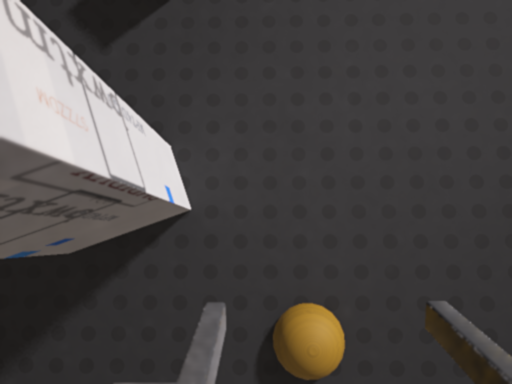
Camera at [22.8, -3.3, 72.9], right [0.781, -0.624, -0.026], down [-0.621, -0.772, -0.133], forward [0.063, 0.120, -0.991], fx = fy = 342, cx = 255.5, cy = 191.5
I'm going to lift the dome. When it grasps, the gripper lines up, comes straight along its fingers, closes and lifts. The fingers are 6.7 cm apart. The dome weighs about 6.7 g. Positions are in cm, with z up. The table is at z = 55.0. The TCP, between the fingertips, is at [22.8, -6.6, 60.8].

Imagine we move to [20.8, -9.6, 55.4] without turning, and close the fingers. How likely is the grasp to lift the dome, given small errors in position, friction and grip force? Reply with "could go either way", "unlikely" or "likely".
could go either way

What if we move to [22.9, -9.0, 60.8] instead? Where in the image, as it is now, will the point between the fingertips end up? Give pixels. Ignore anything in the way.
[373, 372]

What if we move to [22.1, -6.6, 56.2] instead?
[296, 302]

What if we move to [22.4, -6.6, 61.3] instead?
[317, 327]

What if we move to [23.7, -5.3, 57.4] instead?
[308, 261]
